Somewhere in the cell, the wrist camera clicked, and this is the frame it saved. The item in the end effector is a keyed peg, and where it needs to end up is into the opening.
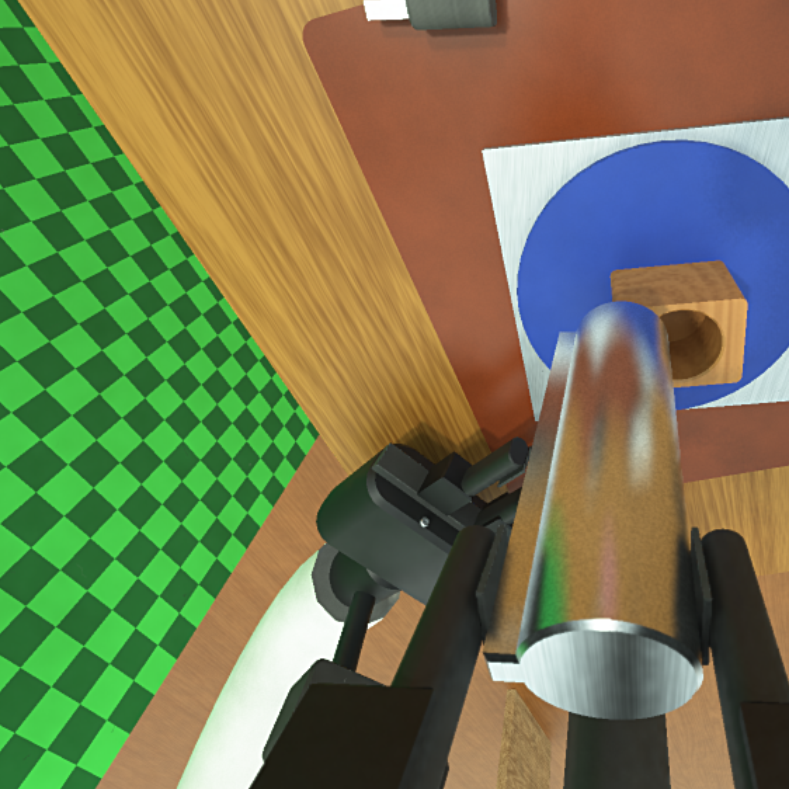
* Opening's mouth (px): (680, 347)
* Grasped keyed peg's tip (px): (621, 340)
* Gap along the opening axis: 16.6 mm
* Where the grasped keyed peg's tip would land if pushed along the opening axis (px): (618, 319)
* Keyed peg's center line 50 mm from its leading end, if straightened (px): (632, 424)

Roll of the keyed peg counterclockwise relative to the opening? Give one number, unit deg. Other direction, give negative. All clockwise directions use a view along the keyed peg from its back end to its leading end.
-2

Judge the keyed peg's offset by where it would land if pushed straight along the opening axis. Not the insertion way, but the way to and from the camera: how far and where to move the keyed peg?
21.1 mm farther from the camera

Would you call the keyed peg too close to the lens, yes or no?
Yes

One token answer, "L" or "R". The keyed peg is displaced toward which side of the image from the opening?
L
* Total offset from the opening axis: 31.7 mm
